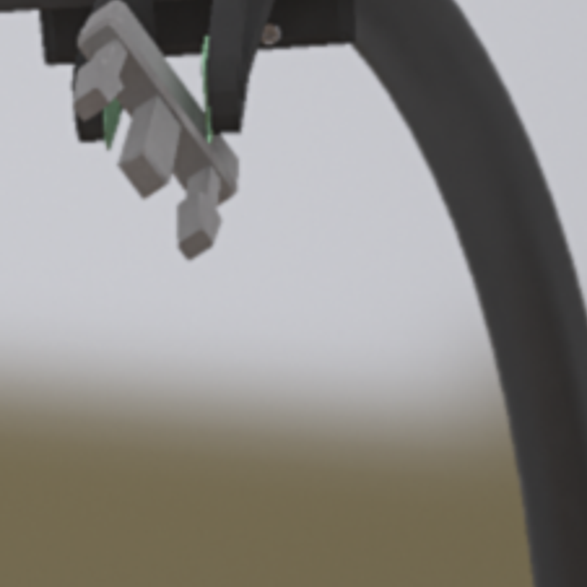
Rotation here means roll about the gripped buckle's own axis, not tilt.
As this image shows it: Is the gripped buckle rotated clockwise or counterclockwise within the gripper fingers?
counterclockwise
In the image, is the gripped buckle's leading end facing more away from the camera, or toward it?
toward
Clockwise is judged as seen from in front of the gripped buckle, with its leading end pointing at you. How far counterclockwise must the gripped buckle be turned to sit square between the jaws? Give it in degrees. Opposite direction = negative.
-30.7
